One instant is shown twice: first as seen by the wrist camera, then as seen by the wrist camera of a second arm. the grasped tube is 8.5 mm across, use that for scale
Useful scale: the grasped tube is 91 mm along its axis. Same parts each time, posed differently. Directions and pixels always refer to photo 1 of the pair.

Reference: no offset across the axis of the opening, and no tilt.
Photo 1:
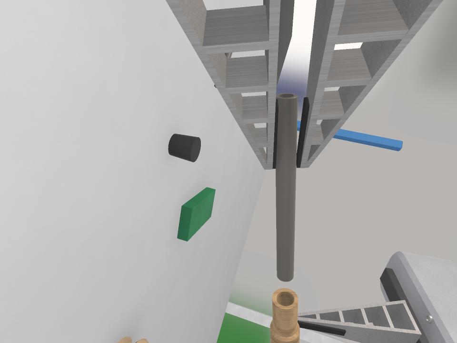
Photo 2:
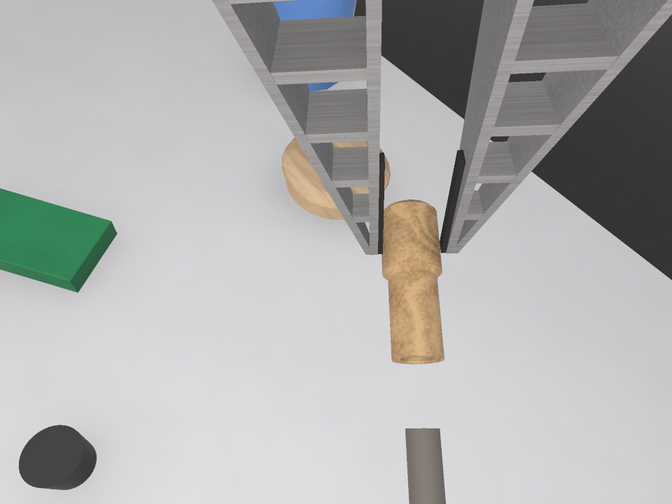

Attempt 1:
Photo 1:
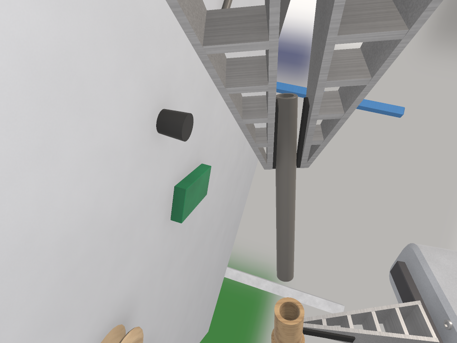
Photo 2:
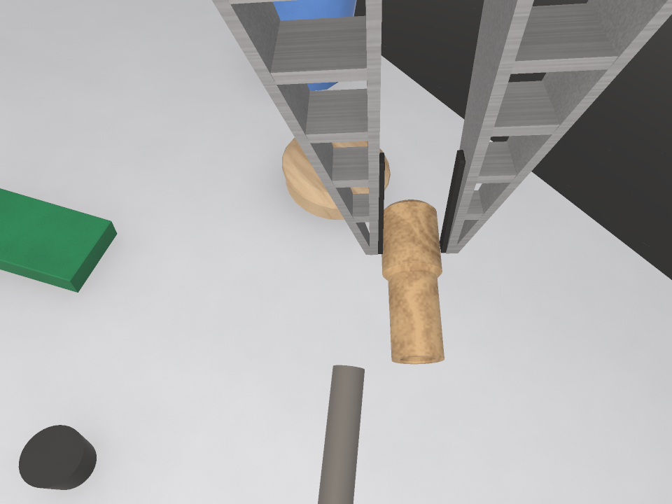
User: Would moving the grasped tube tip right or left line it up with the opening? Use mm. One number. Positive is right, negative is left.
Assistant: +2.6
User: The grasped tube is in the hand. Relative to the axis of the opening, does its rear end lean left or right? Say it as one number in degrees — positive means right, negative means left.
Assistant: -1.3
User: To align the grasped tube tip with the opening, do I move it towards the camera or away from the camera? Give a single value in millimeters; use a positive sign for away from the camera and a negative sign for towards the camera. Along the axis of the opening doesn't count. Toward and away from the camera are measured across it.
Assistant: -17.9
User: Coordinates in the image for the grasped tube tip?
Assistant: x=285, y=275
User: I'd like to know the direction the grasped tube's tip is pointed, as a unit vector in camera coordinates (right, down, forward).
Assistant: [0.08, 0.89, 0.46]

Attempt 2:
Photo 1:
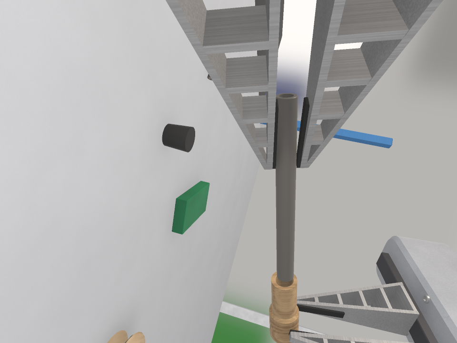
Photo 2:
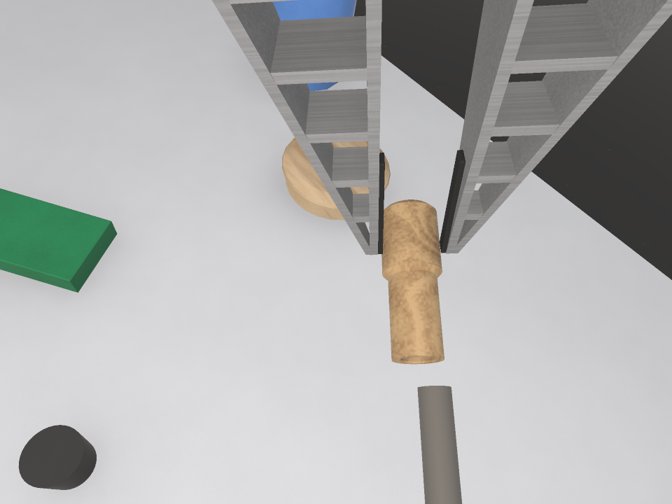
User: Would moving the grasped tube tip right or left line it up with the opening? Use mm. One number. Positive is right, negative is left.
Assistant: -0.5
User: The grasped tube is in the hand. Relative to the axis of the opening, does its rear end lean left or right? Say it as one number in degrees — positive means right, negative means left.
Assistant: 0.0
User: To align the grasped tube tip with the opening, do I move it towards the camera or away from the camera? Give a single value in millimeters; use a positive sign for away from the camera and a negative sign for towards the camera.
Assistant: +3.6
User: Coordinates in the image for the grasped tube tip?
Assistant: x=285, y=275
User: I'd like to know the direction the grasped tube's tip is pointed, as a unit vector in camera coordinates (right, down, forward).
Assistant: [0.08, 0.89, 0.46]

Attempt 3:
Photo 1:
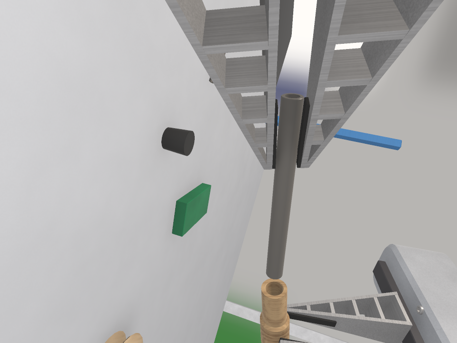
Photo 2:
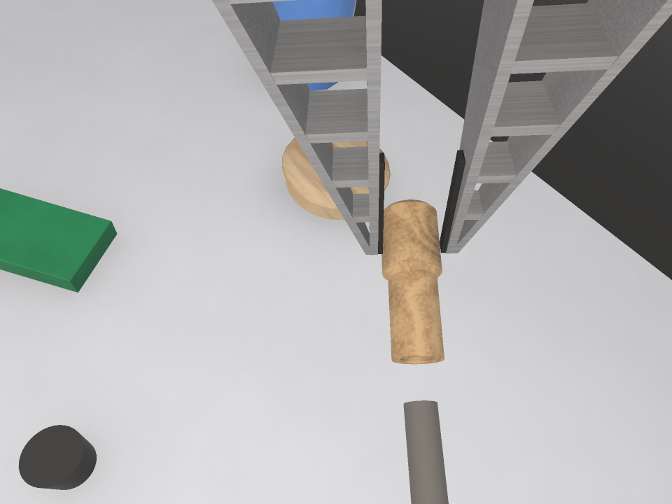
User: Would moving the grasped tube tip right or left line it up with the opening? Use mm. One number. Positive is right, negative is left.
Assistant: -0.2
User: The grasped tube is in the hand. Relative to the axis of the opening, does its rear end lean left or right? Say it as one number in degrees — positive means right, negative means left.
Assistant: +4.9
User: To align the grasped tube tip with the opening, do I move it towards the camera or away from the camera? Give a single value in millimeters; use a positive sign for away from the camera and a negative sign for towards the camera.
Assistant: -0.1
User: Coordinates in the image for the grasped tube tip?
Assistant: x=274, y=272
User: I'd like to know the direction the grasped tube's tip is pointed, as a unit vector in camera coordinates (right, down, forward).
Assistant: [0.00, 0.87, 0.48]
